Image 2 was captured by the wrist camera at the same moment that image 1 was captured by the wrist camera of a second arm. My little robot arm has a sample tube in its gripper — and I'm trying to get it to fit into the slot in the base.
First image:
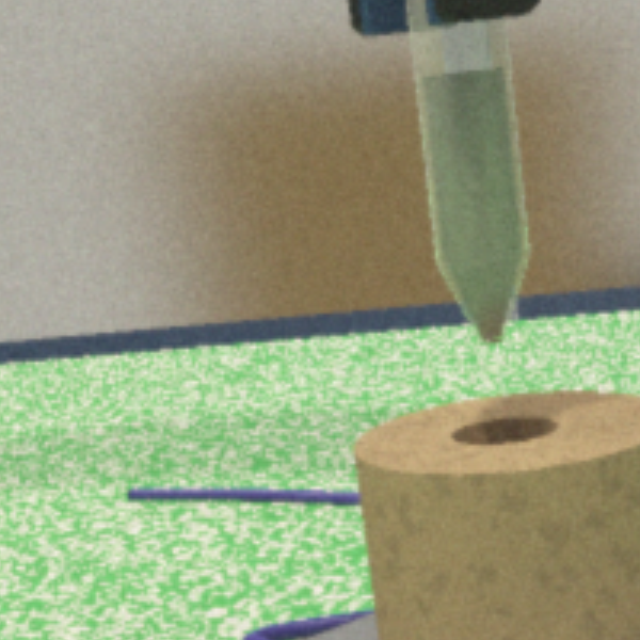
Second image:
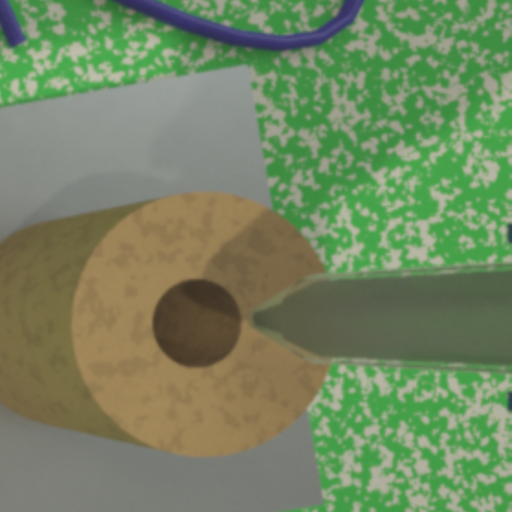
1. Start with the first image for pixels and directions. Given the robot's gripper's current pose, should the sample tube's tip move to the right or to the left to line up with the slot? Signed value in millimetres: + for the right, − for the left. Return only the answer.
0.4

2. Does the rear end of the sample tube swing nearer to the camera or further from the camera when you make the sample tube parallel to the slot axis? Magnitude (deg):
0°
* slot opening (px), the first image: [504, 430]
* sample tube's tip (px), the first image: [492, 341]
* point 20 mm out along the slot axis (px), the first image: [491, 303]
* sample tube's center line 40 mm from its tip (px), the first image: [463, 75]
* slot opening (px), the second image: [196, 323]
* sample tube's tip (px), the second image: [257, 318]
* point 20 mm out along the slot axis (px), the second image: [287, 324]
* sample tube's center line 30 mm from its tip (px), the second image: [436, 318]
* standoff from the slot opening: 14.0 mm
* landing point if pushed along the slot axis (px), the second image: [196, 318]
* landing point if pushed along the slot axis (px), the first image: [501, 429]

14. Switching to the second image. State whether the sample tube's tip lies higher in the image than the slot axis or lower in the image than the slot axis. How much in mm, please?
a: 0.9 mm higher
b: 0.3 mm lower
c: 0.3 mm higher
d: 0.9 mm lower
a
